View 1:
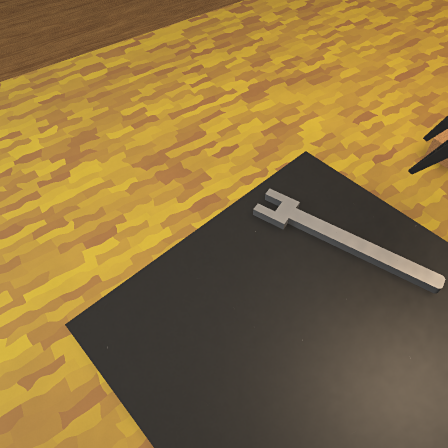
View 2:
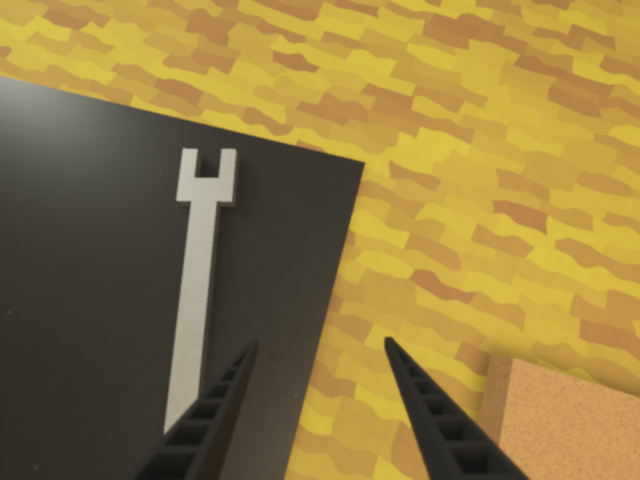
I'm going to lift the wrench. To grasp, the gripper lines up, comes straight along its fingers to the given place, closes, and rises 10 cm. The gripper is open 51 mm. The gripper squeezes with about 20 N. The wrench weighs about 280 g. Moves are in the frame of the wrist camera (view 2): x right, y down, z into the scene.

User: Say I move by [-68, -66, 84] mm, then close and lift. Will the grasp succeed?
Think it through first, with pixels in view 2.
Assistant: Open fingertips: [175, 203] and [254, 202]
Their height above the table: 13 mm
Way in: clear.
Between the pads: nothing. They close 2 mm short of it.
Answer: No

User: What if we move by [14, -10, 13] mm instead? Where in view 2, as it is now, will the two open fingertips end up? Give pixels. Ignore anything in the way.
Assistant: [294, 314] and [409, 312]

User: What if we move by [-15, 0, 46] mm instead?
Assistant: [244, 319] and [340, 317]

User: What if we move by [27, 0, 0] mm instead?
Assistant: [324, 344] and [450, 342]

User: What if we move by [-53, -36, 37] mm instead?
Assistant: [165, 252] and [265, 250]
